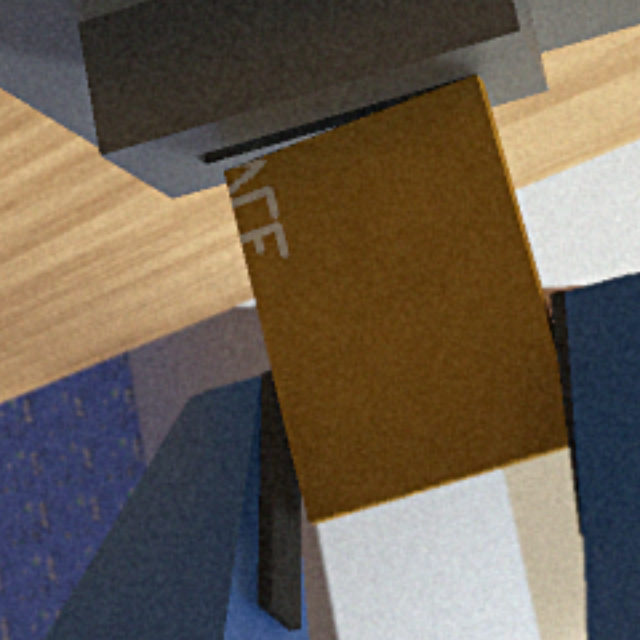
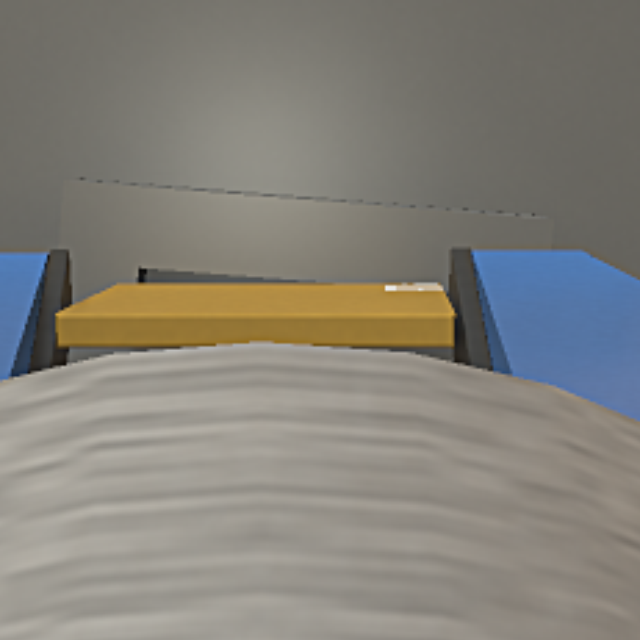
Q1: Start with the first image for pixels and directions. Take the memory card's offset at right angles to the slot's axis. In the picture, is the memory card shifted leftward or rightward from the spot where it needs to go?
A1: It's shifted rightward.

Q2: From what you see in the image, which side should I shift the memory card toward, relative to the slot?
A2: The left

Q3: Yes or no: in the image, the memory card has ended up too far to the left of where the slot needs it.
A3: No

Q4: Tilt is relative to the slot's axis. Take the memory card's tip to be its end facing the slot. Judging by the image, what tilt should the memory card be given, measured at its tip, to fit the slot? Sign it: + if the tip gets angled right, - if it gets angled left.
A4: 3°

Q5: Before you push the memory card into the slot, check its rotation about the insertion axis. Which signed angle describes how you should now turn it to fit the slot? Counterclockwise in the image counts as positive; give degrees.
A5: -5°

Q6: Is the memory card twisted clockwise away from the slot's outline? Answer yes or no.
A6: No

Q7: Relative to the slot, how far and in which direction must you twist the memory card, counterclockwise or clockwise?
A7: Twist it 5° clockwise.
